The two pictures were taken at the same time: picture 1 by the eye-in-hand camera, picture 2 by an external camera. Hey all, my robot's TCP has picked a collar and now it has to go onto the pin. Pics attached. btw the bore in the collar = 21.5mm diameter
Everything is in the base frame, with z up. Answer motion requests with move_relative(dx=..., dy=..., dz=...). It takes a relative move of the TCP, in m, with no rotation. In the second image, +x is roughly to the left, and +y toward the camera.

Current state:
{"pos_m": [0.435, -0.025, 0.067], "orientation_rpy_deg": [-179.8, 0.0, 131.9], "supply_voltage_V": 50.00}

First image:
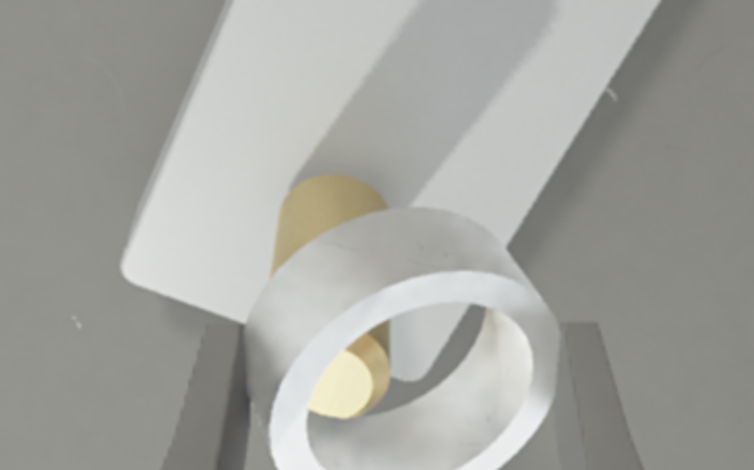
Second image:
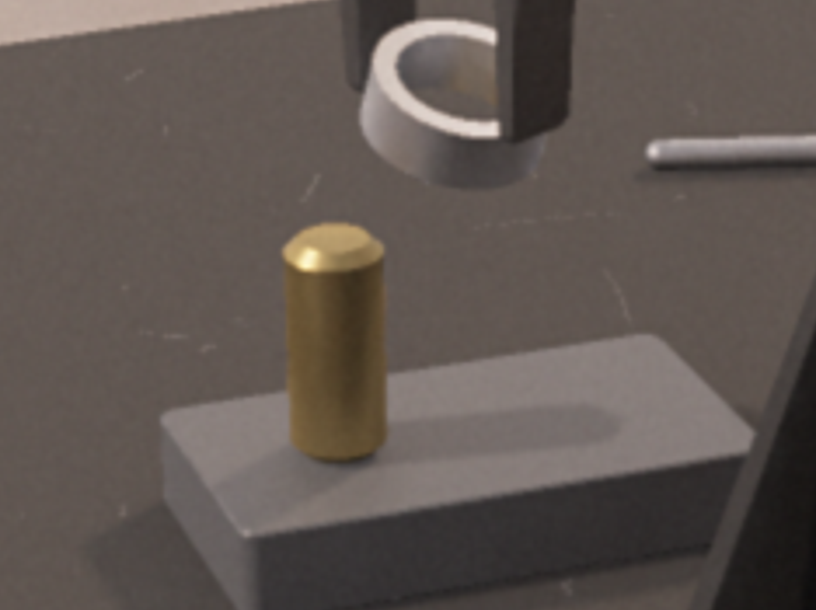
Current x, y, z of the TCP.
[0.435, -0.025, 0.067]
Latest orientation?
[-179.8, 0.0, 131.9]
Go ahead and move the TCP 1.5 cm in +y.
move_relative(dx=0.000, dy=0.015, dz=0.000)
